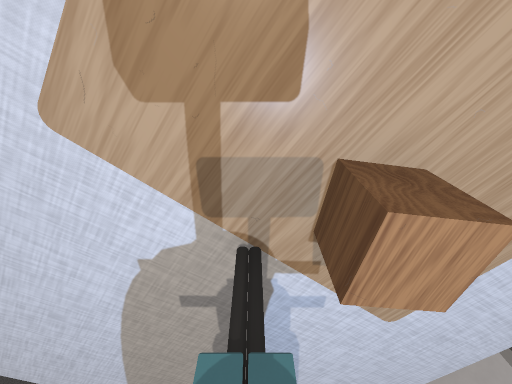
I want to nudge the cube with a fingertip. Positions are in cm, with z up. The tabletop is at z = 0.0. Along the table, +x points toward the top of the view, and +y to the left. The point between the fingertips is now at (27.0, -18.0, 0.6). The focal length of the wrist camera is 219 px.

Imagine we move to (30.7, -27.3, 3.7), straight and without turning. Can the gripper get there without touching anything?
No
